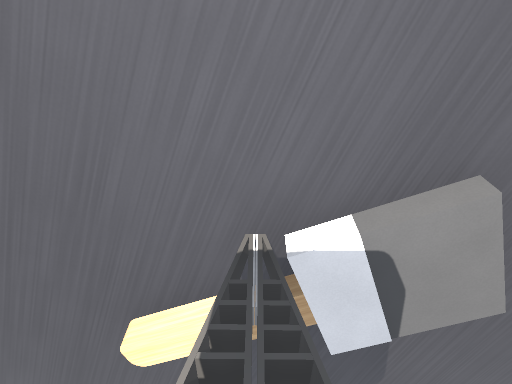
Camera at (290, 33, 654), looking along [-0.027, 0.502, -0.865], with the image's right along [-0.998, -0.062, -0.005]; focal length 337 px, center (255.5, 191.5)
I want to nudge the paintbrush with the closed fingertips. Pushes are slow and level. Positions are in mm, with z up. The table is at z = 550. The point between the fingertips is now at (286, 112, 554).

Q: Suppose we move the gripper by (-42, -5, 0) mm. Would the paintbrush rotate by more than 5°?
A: Yes

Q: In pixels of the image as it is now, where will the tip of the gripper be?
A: (369, 237)

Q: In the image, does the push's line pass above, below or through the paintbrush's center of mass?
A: Above it

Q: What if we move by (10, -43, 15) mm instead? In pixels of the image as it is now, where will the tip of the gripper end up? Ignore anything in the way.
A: (227, 151)

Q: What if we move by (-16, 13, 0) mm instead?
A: (295, 271)
